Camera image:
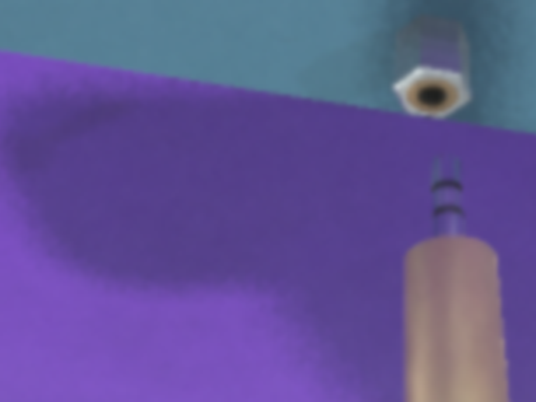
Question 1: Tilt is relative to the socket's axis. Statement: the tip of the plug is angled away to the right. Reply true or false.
false

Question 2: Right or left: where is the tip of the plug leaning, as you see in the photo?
left

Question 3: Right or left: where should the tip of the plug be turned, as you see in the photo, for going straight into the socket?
right

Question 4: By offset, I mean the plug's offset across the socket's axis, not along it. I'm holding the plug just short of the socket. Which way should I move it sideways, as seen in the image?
Left.

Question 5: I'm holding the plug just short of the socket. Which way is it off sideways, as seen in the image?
Right.

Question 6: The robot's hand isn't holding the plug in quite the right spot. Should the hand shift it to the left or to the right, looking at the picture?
It should shift it to the left.

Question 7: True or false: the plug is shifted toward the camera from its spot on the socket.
False

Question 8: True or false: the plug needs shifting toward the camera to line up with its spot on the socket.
True
